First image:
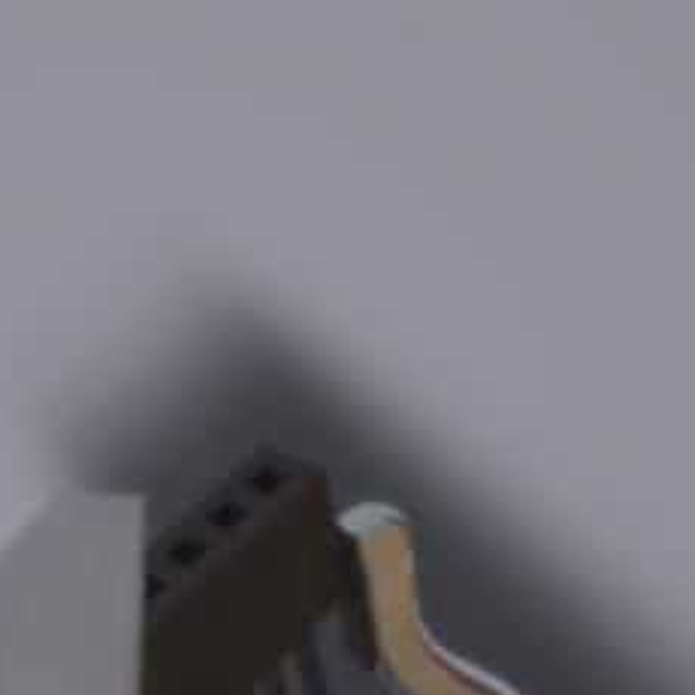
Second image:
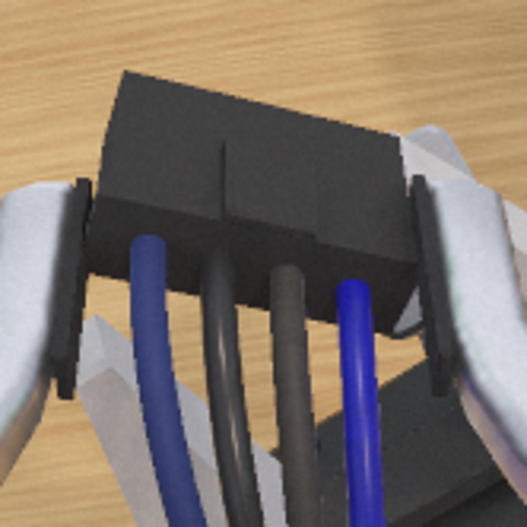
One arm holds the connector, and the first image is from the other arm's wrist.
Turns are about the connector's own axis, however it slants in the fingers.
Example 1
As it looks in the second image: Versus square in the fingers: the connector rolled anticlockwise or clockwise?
Clockwise
